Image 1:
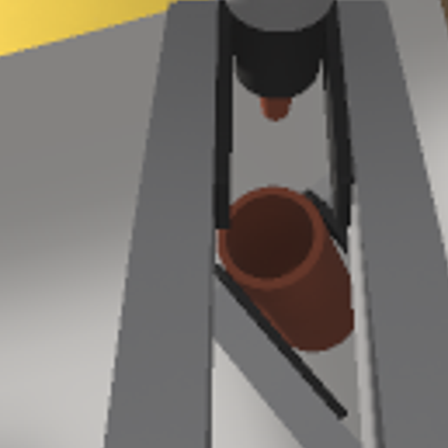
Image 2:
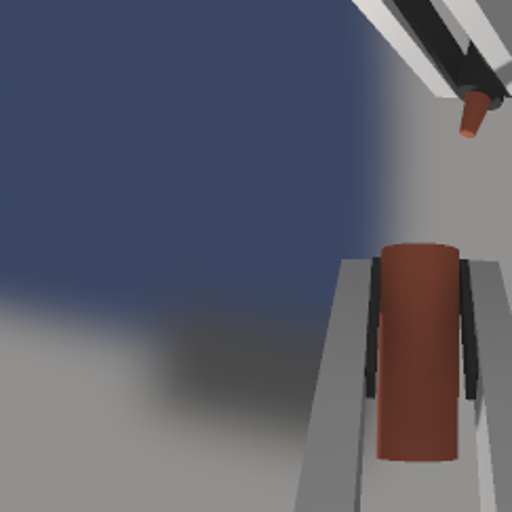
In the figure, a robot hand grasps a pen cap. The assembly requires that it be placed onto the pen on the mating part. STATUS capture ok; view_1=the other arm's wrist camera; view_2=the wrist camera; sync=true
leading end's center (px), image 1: x=269, y=236
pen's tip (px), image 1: x=275, y=110
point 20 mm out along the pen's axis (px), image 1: x=273, y=184
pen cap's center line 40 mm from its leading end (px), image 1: x=308, y=297
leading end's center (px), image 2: x=420, y=250
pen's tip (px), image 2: x=467, y=134
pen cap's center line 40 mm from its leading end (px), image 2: x=417, y=422
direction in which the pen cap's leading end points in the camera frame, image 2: [0.02, -0.95, 0.31]
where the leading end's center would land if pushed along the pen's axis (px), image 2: x=460, y=129
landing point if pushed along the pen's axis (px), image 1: x=272, y=123

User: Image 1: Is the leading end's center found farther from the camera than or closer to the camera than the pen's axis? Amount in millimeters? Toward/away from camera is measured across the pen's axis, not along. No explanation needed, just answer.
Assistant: closer, 2.5 mm

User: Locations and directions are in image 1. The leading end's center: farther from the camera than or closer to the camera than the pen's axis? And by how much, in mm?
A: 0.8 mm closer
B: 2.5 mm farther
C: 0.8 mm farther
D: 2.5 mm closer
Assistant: D

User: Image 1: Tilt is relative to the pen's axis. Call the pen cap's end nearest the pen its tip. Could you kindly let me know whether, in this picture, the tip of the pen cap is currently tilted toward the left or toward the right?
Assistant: The tip is tilted toward the left.

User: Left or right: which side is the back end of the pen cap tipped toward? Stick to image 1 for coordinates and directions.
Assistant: Right

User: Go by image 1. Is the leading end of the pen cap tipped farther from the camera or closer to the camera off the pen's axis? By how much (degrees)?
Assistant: closer, 14°

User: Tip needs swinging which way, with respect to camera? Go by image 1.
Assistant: Away from the camera.
